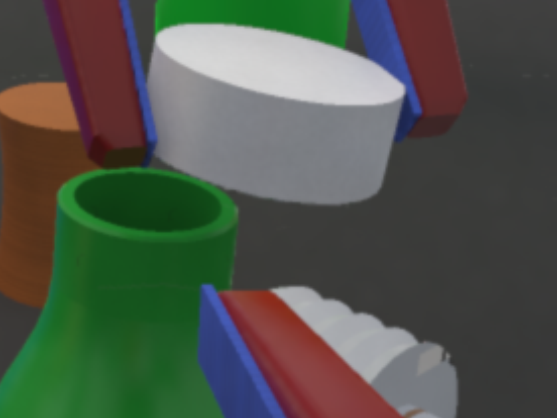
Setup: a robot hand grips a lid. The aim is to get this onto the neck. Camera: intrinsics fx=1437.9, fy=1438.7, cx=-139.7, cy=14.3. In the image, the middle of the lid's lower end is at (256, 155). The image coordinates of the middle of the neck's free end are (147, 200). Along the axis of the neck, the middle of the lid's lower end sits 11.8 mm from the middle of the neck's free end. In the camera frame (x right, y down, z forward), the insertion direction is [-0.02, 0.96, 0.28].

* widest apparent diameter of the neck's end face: 174 px
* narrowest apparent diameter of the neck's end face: 67 px
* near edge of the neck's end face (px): (141, 235)
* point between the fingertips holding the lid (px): (278, 142)
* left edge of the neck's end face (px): (61, 190)
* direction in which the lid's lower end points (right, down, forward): [-0.13, 0.95, 0.27]
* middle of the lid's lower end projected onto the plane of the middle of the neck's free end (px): (246, 248)
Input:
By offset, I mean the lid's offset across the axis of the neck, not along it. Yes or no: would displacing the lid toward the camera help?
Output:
No
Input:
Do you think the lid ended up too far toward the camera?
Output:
Yes
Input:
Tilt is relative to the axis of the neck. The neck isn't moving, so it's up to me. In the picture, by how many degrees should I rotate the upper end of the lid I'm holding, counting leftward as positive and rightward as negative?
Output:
6°
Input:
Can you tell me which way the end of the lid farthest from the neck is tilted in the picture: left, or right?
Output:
Right
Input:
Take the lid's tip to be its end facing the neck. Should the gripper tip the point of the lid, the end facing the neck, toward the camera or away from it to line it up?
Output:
Away from it
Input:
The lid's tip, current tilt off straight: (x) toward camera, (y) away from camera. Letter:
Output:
x
